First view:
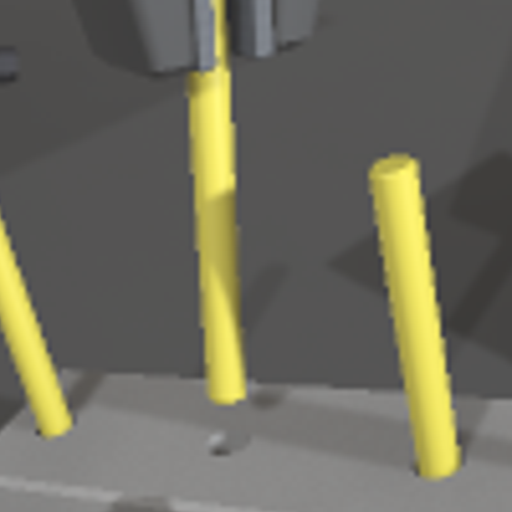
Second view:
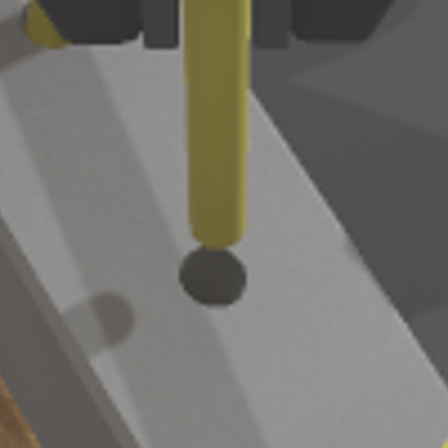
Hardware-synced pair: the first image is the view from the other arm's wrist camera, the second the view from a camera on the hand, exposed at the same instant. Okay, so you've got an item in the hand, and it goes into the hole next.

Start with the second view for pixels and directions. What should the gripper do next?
Tilt the item's rear end 11° right and 5° away from the camera, pivoting on its leading end. Shift the item 1.2 mm right and 0.5 mm toward the camera. Then slide it straight in.

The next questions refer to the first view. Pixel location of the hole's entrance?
[228, 442]

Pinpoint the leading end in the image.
[226, 397]

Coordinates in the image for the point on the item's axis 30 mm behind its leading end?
[211, 139]

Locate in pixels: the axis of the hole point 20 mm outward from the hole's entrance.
[189, 297]

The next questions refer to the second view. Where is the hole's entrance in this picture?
[213, 276]

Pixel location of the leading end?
[217, 227]

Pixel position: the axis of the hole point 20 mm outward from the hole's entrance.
[268, 147]

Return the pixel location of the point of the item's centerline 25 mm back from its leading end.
[216, 49]

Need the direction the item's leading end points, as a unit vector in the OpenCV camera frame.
[-0.03, 0.38, 0.92]

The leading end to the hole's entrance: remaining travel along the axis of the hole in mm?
6.4 mm

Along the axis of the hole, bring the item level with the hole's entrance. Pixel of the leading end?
[201, 265]

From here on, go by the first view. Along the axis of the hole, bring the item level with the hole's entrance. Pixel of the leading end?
[238, 441]
